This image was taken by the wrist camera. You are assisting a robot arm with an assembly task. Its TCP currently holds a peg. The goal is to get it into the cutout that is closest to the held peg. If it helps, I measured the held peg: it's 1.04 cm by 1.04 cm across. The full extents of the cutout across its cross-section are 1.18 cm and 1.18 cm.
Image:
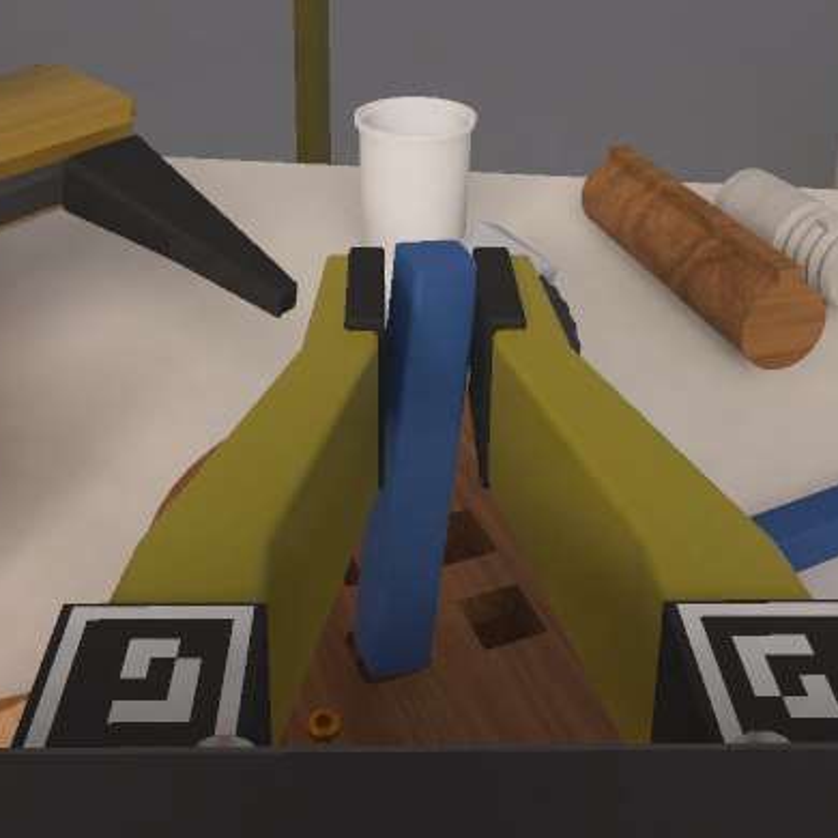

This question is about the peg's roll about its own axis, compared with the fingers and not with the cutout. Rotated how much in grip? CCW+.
+19°

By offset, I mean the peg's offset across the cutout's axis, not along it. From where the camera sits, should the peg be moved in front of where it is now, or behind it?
behind

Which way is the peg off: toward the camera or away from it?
Toward the camera, 1.8 mm.

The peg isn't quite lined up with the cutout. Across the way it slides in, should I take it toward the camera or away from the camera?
away

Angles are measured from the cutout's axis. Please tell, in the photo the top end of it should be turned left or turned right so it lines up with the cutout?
left

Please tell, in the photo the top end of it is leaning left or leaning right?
right

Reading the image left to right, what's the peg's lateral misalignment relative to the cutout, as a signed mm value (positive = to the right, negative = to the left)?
+0.6 mm

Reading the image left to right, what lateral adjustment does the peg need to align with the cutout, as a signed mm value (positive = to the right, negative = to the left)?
-0.6 mm

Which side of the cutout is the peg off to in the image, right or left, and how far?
Right, 0.6 mm
